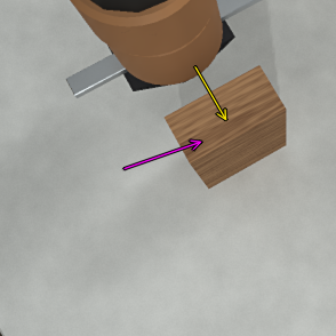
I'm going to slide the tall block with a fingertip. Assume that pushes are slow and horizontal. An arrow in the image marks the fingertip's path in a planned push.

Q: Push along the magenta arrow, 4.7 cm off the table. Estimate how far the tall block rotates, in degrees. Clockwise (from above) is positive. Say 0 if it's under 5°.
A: 0

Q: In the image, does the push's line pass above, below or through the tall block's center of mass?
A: Through it

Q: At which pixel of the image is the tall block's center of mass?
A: [231, 132]

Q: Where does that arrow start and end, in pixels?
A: From [124, 168] to [200, 142]
